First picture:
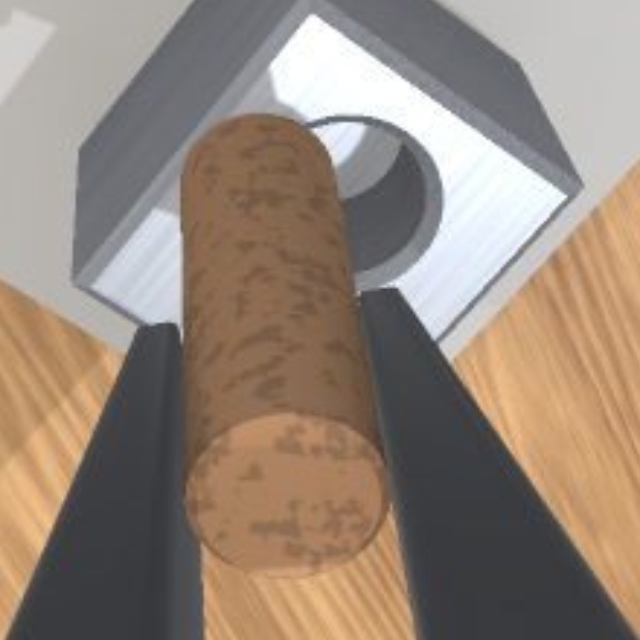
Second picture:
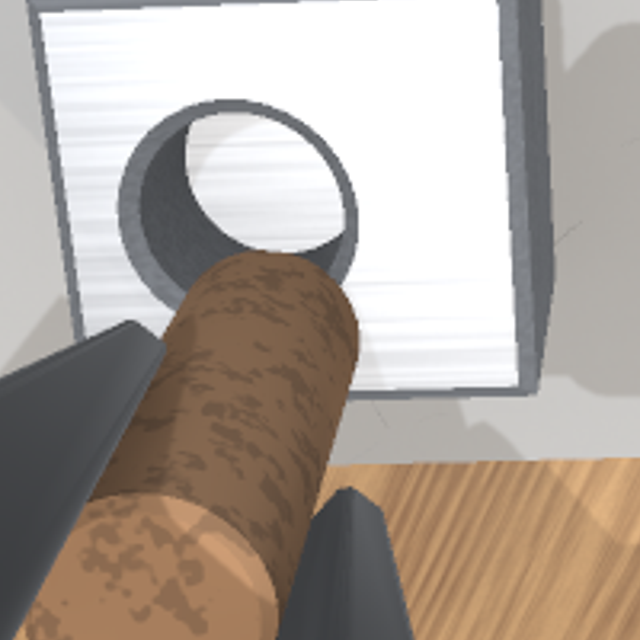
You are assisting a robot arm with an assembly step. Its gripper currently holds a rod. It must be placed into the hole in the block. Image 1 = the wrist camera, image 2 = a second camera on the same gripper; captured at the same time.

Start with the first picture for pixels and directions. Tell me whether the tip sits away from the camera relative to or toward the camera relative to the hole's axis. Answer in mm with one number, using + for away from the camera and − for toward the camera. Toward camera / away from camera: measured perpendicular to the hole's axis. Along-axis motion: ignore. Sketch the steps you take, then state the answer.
The first picture: tip at (257, 179), hole at (343, 207)
The second picture: tip at (270, 335), hole at (238, 219)
Let g be the gap along the axis, d the offset away from the first picture's camera, and s the offset to the right in the first picture
s ≈ -8.7 mm
In the first picture it looks -5.1 mm out along the axis: 0.45 g + 0.89 d + 0.04 s = -5.1
In the second picture it looks 6.9 mm out along the axis: 0.33 g - 0.94 d - 0.03 s = 6.9
Solving: g = 2.0 mm, d = -6.4 mm
So: -6.4
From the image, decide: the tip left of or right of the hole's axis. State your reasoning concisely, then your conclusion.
Tip at (257, 179), hole at (343, 207)
Gap along the axis ≈ 2.0 mm
Pushed straight in, it lands at (256, 171)
Its miss has a component of 79.0 px left
Scale that way ≈ 9.11 px/mm
Offset = 79.0 / 9.11 = 8.7 mm
So: left
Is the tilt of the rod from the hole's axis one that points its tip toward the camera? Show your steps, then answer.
If it were straight, the rod would be seen about 25° from end-on
It's seen about 27° from end-on
Its tail end leans 27 - 25 = 2° away from the camera, so its tip points toward the camera
So: yes
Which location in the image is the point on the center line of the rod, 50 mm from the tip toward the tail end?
(283, 450)
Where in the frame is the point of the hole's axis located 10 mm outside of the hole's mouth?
(353, 248)
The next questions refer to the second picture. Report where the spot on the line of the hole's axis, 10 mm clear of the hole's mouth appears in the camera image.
(215, 250)
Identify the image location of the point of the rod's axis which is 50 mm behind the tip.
(168, 568)
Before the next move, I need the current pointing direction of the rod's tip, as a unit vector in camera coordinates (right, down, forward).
[0.01, -0.36, 0.93]
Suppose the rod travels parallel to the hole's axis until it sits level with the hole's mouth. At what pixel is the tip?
(274, 328)
